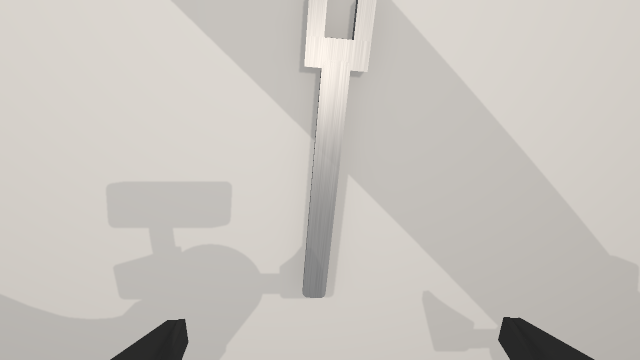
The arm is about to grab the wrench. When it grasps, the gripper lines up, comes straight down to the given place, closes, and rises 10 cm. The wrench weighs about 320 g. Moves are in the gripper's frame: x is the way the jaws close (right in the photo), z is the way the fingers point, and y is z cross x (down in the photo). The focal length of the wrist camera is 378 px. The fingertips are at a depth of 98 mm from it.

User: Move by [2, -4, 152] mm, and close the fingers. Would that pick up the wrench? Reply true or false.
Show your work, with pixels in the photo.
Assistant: Open fingertips: [262, 145] and [391, 146]
Their height above the table: 15 mm
Way in: clear.
Between the pads: nothing. They close 5 mm short of it.
Answer: false
